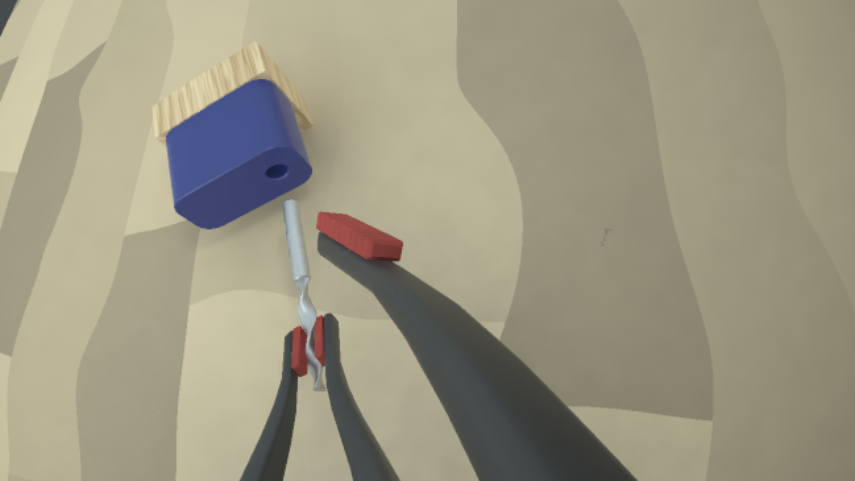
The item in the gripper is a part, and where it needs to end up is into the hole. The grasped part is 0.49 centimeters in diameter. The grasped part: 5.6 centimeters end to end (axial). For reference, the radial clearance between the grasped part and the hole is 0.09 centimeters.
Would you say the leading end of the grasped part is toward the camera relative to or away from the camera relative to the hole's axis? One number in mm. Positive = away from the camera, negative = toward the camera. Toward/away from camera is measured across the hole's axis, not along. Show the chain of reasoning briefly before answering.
Leading end at (289, 203), hole at (277, 172)
Gap along the axis ≈ 10.1 mm
Pushed straight in, it lands at (282, 176)
Its miss has a component of 5.2 px away from the camera
Scale that way ≈ 1.99 px/mm
Offset = 5.2 / 1.99 = 2.6 mm
Answer: 2.6
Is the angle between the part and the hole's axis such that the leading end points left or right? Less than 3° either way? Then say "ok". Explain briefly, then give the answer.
Leading end at (289, 203)
50 mm back along its center line: (316, 366)
If it were straight, that would be at (333, 360)
The difference has a component of 17.9 px left
At about 3.9 px/mm, that's 17.9 / 3.9 = 4.6 mm
Its rear end leans asin(4.6 / 50) = 5° that way, so its leading end points right
Answer: right
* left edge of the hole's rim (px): (266, 175)
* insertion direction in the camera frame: [-0.22, -0.84, 0.50]
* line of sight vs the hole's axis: 53°
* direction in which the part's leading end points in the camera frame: [-0.13, -0.87, 0.47]
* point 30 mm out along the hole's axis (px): (300, 257)
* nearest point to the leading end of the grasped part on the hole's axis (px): (284, 199)
